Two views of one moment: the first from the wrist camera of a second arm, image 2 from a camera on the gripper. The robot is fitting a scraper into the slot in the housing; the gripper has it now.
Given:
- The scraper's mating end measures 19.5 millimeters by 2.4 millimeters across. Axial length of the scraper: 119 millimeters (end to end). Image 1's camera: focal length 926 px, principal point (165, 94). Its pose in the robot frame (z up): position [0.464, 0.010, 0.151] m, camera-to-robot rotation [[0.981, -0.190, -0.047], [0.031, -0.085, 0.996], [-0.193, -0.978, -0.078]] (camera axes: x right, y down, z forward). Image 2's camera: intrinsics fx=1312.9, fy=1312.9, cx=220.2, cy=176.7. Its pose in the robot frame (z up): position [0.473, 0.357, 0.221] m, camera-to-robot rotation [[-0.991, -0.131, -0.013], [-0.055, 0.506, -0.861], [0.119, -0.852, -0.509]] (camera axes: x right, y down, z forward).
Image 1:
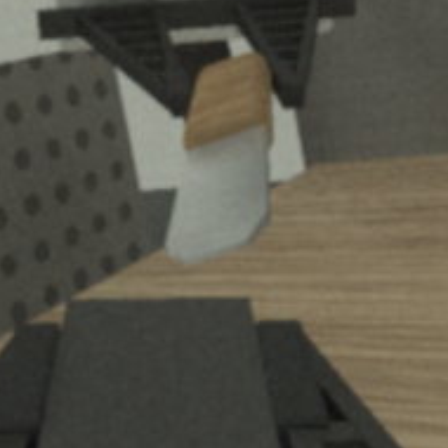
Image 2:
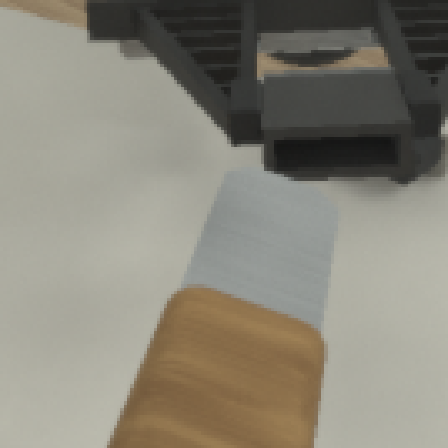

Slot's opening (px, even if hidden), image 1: (158, 328)
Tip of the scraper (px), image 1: (215, 253)
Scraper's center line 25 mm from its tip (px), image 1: (221, 198)
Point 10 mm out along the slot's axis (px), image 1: (158, 296)
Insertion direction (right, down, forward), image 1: [0.01, 0.28, -0.96]
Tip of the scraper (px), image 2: (285, 180)
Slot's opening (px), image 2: (337, 152)
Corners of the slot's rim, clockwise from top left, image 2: (274, 140), (400, 134), (400, 165), (275, 170)
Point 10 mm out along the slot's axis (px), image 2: (340, 170)
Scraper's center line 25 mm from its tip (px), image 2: (270, 236)
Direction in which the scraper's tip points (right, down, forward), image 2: [0.14, -0.33, 0.93]
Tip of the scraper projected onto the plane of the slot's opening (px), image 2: (283, 143)
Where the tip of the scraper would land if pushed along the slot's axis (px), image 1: (223, 314)

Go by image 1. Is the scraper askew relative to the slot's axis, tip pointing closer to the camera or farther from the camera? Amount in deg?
1° closer

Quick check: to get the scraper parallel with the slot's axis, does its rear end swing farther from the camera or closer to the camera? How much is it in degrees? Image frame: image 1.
1° closer

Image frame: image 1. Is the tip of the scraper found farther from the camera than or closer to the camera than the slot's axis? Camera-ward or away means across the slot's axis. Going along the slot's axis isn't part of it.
Closer

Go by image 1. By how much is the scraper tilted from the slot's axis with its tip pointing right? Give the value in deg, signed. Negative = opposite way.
-6

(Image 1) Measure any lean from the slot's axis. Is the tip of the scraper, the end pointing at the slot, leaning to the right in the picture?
No

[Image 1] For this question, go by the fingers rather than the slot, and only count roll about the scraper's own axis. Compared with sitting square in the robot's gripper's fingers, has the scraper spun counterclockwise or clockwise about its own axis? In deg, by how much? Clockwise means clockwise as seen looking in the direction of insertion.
18° clockwise

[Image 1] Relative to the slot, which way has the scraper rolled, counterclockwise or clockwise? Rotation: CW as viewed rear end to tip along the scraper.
Clockwise

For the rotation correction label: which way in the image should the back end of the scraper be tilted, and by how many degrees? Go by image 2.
Right, 6°

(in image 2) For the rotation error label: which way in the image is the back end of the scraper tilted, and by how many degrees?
Left, 6°
